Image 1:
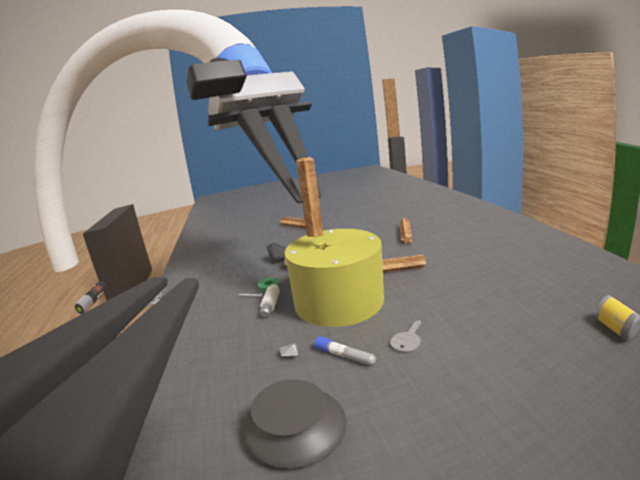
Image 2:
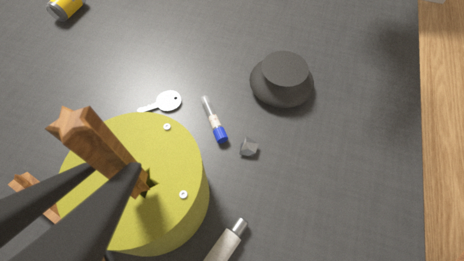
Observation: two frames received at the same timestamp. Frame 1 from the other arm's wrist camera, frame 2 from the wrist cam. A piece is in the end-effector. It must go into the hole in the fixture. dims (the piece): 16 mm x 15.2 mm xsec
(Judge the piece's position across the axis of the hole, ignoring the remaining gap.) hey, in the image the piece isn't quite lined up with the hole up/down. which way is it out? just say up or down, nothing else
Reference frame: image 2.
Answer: down

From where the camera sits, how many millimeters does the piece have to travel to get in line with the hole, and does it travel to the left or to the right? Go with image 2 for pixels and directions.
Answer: 2.0 mm, to the left

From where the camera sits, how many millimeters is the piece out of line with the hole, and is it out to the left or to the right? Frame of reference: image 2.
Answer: 2.0 mm, to the right

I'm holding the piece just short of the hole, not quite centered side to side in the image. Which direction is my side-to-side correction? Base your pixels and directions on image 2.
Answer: Leftward.

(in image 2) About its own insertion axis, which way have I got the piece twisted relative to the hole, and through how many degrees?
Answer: Clockwise, through 18 degrees.
